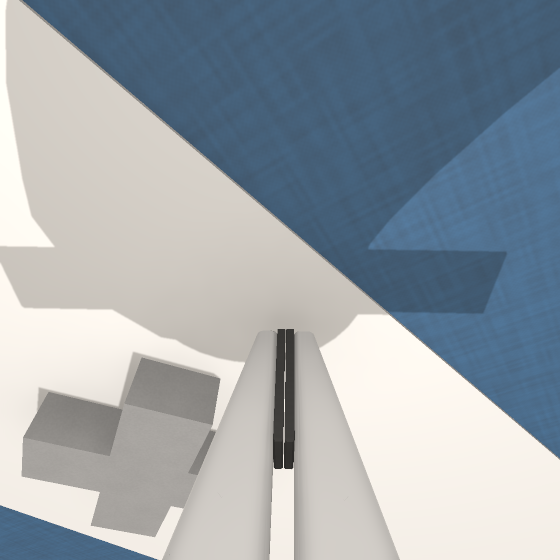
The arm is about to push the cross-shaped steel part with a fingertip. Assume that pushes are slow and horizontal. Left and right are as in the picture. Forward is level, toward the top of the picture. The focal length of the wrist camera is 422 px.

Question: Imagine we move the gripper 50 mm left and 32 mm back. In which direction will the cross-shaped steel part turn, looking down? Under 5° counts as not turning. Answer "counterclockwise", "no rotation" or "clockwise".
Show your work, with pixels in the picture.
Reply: The push goes from (285, 343) to (140, 405).
In the picture, it goes mostly left.
The center of mass is at (149, 459). Projected to the push's height, it's at (150, 454).
The push's line passes above the center of mass.
Pushing left, above the center of mass, turns it counterclockwise.
Answer: counterclockwise
